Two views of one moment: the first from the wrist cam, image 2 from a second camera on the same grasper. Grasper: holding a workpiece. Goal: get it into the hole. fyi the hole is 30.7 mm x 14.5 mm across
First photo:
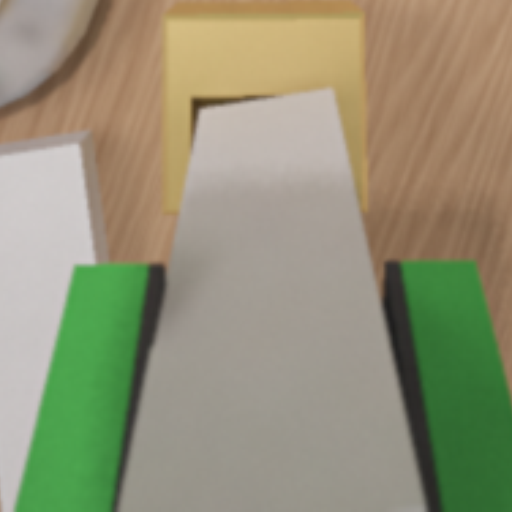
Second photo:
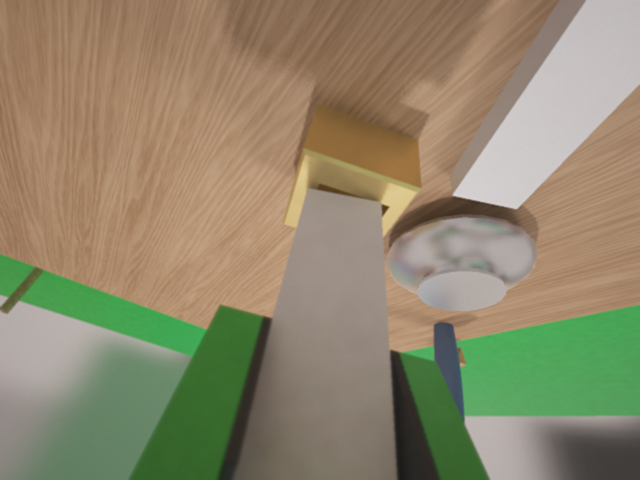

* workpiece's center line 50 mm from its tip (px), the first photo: [273, 254]
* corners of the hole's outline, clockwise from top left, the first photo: [191, 96], [323, 95], [324, 159], [191, 160]
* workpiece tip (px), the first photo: [271, 128]
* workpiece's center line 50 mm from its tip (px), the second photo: [329, 310]
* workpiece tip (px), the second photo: [340, 209]
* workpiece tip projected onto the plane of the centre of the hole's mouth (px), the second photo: [341, 204]
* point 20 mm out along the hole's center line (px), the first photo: [255, 152]
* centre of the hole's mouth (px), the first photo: [257, 127]
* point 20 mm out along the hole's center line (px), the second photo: [343, 243]
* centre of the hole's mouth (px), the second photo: [349, 206]
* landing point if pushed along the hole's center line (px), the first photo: [271, 125]

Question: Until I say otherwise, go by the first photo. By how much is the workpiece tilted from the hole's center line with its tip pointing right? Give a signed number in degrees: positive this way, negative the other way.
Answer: 0

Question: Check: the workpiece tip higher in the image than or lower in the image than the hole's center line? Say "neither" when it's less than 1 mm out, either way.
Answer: neither
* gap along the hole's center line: 2.5 mm

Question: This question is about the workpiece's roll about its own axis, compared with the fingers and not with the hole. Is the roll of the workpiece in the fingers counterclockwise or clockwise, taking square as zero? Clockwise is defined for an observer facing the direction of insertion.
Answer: counterclockwise

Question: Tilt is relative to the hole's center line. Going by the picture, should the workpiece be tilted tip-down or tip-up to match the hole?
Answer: tip-down

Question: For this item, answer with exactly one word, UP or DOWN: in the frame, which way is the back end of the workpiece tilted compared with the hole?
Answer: DOWN
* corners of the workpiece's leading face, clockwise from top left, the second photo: [307, 188], [381, 202], [371, 228], [303, 215]

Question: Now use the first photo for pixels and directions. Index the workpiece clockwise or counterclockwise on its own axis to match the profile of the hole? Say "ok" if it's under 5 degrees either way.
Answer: clockwise

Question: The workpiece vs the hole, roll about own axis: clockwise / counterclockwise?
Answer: counterclockwise
